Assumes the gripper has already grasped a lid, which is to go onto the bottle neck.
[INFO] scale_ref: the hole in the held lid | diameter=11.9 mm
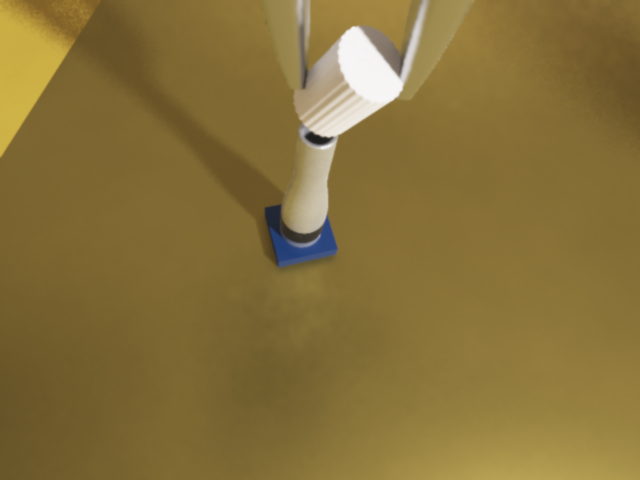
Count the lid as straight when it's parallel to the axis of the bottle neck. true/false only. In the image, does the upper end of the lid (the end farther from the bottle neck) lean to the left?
false
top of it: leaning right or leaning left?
right
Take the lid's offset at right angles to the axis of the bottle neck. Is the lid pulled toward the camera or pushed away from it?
pushed
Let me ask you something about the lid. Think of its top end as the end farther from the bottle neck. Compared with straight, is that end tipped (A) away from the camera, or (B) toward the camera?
B
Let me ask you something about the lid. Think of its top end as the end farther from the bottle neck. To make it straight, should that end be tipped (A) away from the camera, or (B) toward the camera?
A
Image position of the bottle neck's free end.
[318, 131]
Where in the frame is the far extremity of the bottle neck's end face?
[321, 115]
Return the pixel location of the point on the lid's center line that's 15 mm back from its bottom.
[357, 76]
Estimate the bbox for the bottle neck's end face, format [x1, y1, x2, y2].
[298, 114, 338, 148]
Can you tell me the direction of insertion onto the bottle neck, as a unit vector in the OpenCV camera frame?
[-0.12, 0.38, 0.92]
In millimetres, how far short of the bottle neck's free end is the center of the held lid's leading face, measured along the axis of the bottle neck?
8.5 mm
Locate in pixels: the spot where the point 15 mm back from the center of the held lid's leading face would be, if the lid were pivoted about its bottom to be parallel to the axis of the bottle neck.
[332, 56]
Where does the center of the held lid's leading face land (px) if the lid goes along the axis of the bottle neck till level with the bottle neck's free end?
[319, 126]
